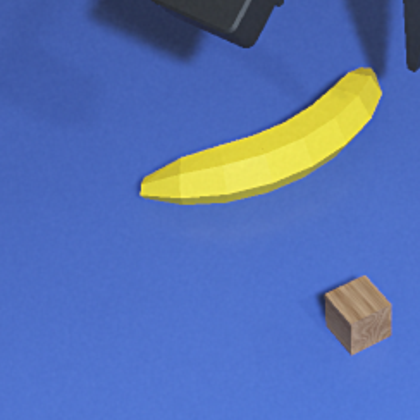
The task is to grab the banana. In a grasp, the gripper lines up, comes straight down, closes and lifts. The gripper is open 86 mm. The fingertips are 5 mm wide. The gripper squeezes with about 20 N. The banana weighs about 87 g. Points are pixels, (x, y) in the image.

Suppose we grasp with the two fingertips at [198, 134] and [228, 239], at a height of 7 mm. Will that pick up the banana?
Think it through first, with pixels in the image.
Way in: clear.
The fingers overlap it by 20 mm from their tips.
Width at the pads: 30 mm
Once gripped, the pads press on it about 5° from head-on.
Weight: about 87 g
Center of mass: [286, 143], 48 mm horizontally from the middle of where it's gripped
The pads can hold that.
Answer: Yes
